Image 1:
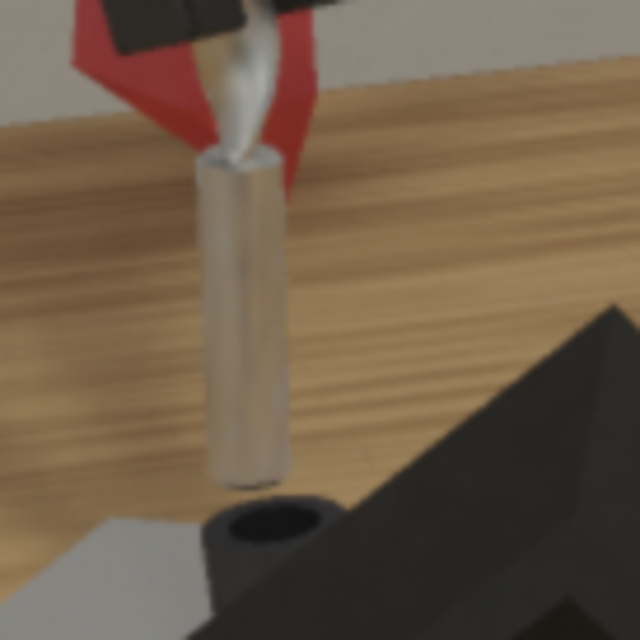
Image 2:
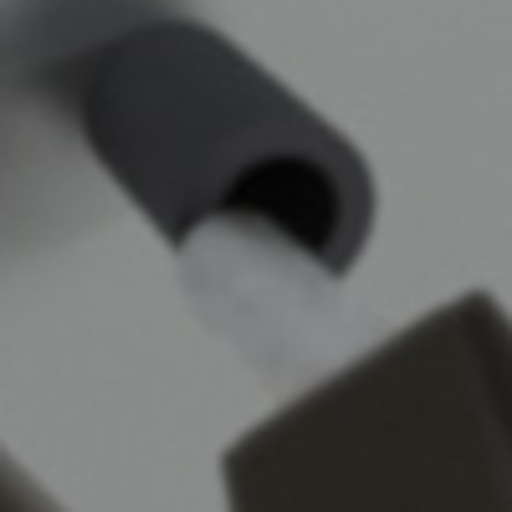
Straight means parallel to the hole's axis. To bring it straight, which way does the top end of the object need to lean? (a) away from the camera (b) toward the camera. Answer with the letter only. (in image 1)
b

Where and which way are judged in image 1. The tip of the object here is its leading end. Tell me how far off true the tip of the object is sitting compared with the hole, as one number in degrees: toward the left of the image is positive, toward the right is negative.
6°

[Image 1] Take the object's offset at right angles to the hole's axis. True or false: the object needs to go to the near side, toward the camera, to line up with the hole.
True

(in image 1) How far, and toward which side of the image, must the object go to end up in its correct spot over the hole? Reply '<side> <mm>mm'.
right 1.7mm

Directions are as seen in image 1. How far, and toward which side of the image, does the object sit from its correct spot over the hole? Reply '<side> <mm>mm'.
left 1.7mm

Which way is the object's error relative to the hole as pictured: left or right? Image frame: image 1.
Left
